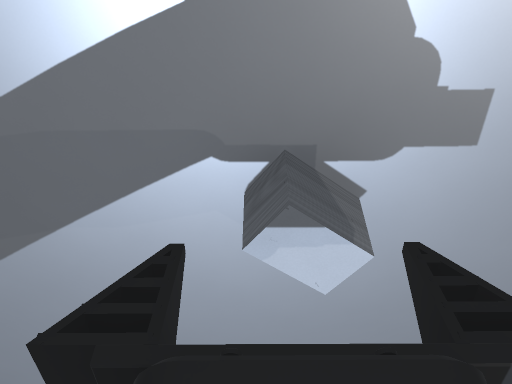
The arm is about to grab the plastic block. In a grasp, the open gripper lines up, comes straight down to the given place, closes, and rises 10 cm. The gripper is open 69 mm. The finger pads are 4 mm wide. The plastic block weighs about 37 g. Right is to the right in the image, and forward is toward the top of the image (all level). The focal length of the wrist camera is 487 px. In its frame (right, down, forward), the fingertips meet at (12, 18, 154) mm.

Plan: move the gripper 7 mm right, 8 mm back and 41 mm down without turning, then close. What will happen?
It slips out as the fingers close.

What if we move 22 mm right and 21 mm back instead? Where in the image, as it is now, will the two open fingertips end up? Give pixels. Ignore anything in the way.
(255, 291) and (457, 290)

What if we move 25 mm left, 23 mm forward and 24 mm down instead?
(112, 145) and (323, 143)
